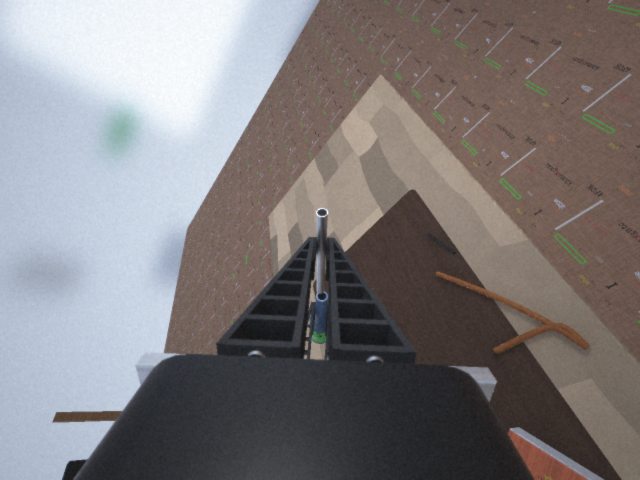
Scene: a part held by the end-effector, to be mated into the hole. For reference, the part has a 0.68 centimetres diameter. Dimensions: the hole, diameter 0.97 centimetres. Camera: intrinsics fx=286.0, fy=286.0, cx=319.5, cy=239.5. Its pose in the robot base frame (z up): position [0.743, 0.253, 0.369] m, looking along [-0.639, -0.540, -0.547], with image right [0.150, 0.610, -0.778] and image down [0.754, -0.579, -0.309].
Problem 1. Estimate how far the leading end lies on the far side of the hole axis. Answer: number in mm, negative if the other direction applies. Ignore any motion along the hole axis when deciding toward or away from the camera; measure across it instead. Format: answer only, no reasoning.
-29.7
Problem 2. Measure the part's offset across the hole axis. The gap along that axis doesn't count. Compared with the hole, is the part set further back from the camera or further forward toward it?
Further forward
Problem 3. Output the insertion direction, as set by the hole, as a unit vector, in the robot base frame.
[0.00, -0.80, -0.60]
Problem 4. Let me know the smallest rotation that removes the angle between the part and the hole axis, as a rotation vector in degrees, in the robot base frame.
[-1, -1, 2]
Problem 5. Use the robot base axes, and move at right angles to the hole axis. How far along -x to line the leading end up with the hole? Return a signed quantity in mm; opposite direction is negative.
28.8
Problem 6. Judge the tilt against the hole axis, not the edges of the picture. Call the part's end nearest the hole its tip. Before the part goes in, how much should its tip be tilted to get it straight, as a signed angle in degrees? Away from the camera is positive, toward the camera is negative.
-2.0°
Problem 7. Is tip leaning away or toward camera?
away
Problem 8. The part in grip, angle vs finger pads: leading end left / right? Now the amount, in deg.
right, 0.5°
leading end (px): (320, 290)
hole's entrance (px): (322, 296)
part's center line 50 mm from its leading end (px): (321, 255)
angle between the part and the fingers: 60.2°
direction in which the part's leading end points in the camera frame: [-0.01, 0.62, 0.78]
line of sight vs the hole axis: 29.4°
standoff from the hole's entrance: 62.9 mm
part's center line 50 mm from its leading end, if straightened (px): (321, 253)
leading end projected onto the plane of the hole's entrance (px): (319, 322)
